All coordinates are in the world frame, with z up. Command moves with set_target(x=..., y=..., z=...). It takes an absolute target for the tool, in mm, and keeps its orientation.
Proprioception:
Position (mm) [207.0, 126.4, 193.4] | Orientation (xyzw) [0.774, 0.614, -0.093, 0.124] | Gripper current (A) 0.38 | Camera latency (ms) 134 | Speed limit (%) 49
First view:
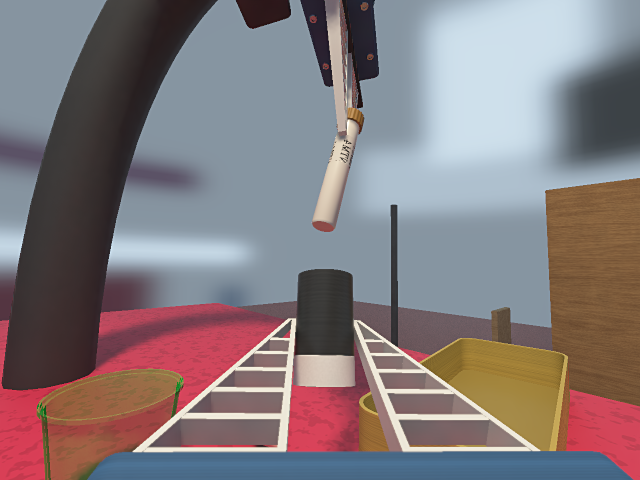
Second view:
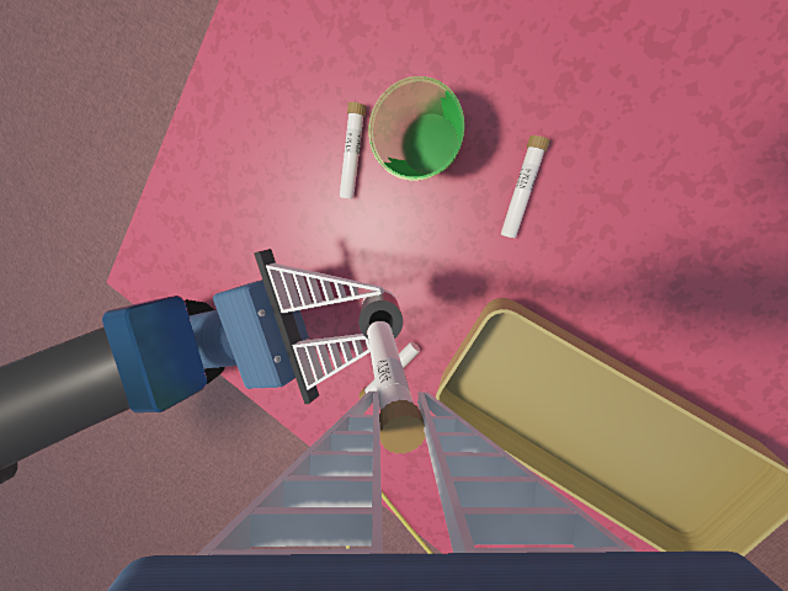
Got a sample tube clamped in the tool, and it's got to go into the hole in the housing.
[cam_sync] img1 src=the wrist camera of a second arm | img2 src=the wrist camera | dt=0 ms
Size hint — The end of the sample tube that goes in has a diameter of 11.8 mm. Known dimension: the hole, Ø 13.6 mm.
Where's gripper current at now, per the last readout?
0.38 A

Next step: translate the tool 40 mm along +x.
set_target(x=247.0, y=126.4, z=193.4)
